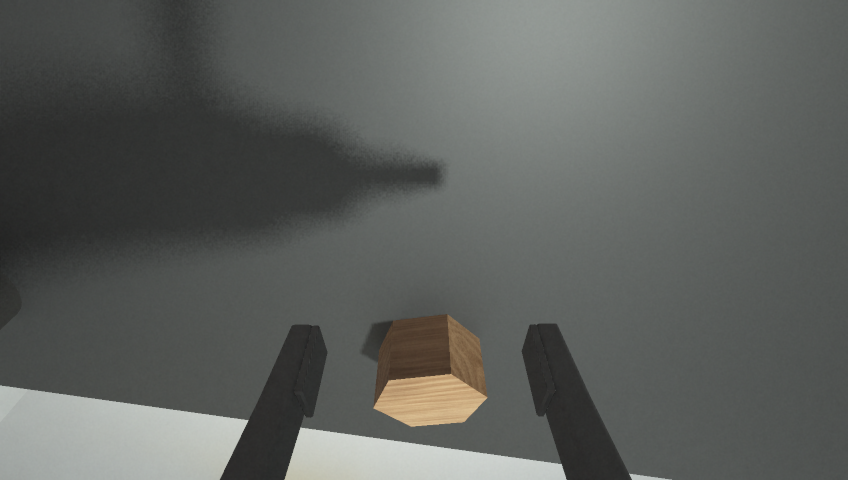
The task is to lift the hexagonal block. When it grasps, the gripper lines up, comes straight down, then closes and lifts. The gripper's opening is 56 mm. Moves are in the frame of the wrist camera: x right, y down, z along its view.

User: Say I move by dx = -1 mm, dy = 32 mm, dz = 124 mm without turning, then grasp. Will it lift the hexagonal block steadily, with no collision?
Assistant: No

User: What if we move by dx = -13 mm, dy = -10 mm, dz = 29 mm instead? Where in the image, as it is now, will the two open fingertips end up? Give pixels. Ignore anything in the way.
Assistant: (310, 288) and (466, 287)

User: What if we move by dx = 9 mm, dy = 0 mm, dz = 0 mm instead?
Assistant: (355, 338) and (556, 337)
